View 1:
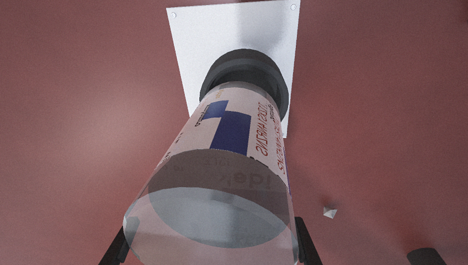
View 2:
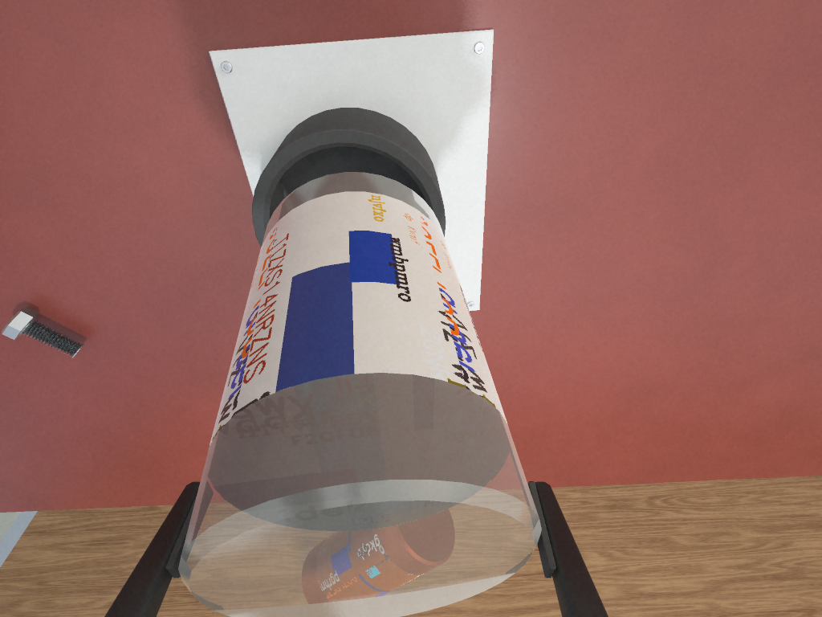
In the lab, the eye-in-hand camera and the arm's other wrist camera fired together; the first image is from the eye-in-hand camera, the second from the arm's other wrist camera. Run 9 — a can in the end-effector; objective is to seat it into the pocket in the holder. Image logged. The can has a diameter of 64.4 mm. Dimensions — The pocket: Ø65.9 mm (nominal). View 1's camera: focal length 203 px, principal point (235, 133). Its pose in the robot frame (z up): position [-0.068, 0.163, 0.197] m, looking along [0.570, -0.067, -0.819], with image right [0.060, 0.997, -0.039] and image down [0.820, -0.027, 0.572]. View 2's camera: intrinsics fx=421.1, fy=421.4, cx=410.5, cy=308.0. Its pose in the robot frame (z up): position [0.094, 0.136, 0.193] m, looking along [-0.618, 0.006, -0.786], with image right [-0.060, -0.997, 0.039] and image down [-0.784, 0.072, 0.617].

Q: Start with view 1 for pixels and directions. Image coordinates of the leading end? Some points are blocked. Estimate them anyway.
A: (238, 120)
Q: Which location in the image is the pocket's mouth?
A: (243, 104)
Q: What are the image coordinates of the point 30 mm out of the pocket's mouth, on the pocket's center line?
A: (243, 122)
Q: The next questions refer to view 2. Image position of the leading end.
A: (356, 254)
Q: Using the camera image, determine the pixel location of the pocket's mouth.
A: (350, 229)
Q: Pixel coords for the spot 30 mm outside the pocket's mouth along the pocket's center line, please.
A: (344, 269)
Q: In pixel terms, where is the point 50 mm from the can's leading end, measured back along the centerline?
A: (361, 355)
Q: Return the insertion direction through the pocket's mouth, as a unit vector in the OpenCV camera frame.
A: [-0.04, -0.62, 0.79]
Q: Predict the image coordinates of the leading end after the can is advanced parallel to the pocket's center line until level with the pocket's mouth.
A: (360, 224)
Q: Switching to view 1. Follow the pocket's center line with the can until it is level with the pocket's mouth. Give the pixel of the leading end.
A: (239, 106)
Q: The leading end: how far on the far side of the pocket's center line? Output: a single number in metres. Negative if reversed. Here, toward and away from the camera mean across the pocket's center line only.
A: 0.0022
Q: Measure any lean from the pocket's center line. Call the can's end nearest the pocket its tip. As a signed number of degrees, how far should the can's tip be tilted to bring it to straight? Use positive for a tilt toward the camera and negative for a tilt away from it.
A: +3°
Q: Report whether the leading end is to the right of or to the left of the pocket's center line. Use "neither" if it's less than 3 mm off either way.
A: left
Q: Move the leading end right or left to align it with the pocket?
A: right
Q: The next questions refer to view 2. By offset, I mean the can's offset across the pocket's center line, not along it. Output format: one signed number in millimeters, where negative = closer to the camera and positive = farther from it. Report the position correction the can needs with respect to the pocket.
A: 3.0
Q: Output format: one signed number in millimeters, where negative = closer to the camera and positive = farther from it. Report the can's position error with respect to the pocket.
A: -3.0
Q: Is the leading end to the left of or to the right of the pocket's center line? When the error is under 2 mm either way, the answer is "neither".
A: right
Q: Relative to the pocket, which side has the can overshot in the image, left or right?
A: Right
